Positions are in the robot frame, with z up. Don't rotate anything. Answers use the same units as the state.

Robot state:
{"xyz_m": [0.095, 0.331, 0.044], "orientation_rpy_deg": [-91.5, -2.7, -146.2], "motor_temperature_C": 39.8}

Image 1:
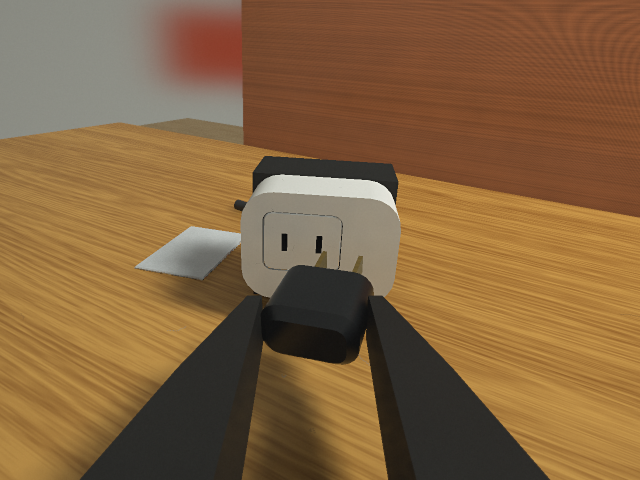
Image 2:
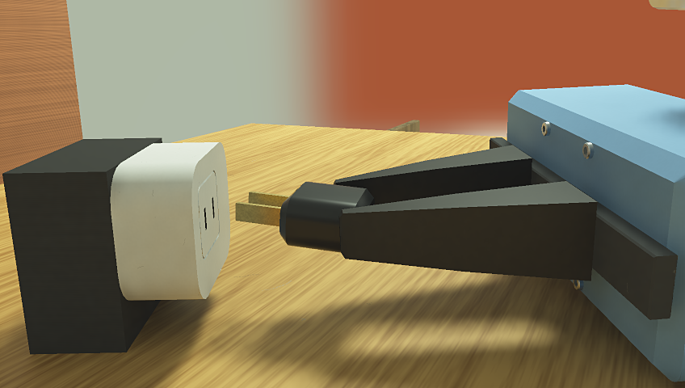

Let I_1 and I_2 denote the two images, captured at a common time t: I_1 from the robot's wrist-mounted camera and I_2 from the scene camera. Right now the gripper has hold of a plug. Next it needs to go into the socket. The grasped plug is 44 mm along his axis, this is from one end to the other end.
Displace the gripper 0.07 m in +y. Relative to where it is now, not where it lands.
[0.000, 0.070, 0.000]
